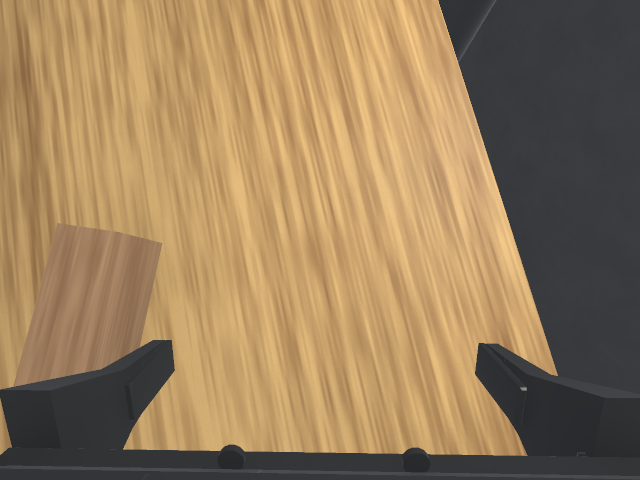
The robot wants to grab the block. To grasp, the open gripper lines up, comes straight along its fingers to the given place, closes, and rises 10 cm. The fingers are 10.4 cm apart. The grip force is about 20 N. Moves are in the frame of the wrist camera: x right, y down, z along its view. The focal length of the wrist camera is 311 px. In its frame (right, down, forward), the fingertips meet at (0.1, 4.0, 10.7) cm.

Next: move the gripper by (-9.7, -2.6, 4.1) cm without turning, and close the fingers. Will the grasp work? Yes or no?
Yes

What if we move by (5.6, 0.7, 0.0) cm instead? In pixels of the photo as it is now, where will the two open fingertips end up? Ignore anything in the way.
(335, 375) and (639, 379)

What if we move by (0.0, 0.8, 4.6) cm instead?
(217, 336) and (429, 338)
